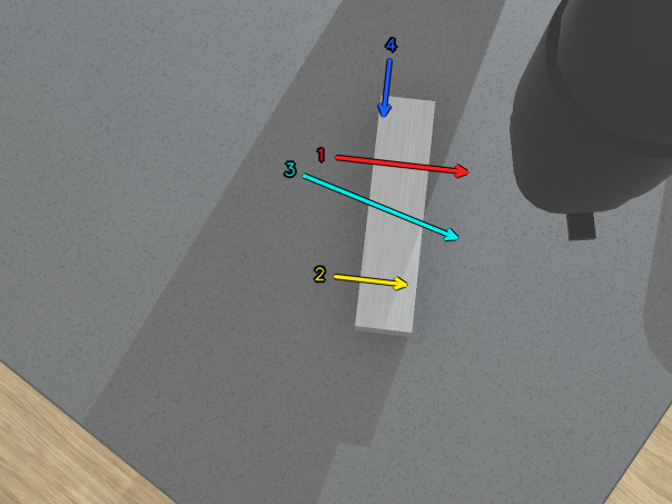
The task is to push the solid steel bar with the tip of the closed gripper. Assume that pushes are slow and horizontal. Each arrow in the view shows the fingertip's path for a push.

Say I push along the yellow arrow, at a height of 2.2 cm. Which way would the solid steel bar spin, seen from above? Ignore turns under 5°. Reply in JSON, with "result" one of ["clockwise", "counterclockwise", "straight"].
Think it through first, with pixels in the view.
The push goes from (335, 276) to (404, 284).
In the view, it goes mostly right.
The center of mass is at (394, 215).
The push's line passes below the center of mass.
Pushing right, below the center of mass, turns it counterclockwise.
Answer: {"result": "counterclockwise"}
